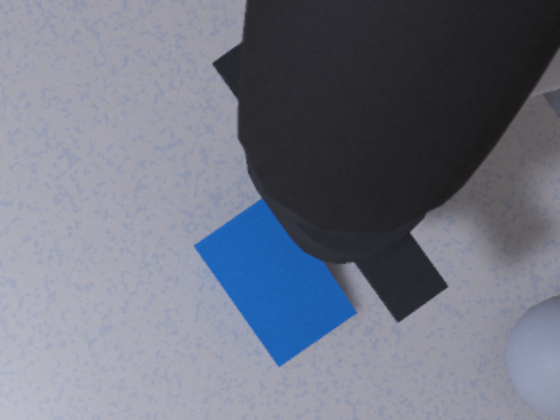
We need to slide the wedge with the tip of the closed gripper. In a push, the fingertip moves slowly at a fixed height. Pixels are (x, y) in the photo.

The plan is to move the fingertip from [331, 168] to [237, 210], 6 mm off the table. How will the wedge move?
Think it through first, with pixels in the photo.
In the photo, it goes mostly left.
The center of mass is at [266, 264].
The push's line passes above the center of mass.
Pushing left, above the center of mass, turns it counterclockwise.
Answer: It slides, and turns counterclockwise by about 25° (seen from above).
